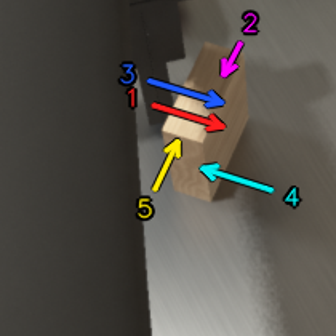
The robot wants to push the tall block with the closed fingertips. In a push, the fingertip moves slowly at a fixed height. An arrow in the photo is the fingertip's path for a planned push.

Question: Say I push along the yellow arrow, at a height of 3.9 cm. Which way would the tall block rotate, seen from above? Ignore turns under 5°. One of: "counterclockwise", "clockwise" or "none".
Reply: clockwise
